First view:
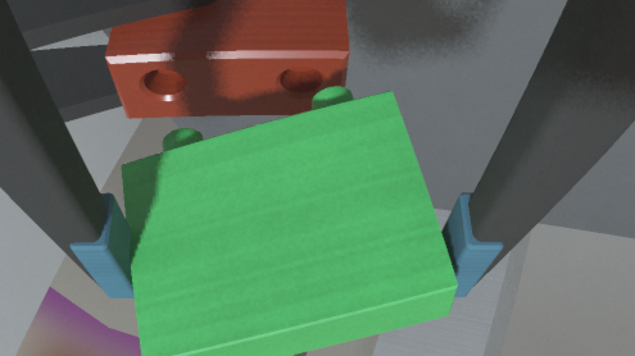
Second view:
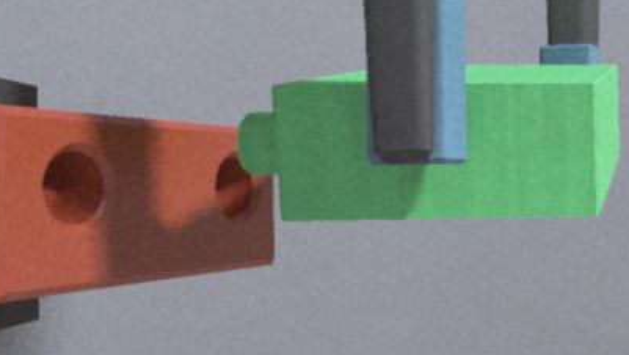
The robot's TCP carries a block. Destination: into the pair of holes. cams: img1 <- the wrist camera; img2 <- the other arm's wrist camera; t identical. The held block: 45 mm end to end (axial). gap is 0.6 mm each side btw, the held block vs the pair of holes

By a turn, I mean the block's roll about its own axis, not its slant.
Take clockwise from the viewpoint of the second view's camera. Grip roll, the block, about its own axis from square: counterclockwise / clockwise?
counterclockwise

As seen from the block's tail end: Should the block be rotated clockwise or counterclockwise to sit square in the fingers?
clockwise

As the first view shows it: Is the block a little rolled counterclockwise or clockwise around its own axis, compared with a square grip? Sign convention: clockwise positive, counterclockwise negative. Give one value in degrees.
-9.9
